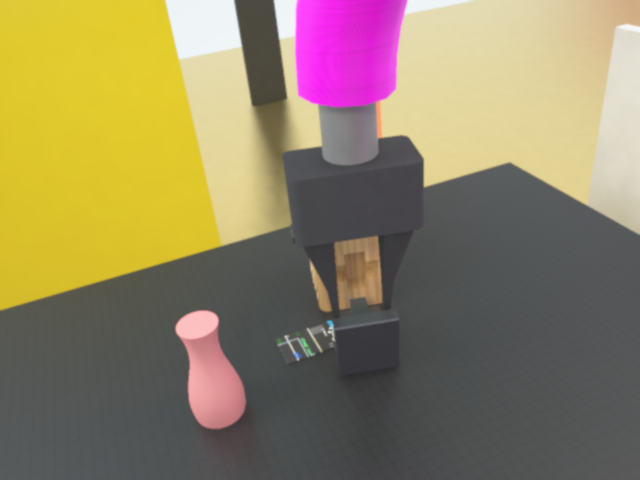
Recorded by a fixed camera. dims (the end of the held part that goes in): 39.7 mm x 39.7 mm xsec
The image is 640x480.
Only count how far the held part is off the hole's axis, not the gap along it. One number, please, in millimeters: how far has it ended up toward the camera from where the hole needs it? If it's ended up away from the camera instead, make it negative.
-12 mm
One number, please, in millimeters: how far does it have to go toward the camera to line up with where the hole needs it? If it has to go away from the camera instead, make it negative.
+12 mm
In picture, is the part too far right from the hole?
No
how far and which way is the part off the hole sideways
9 mm left
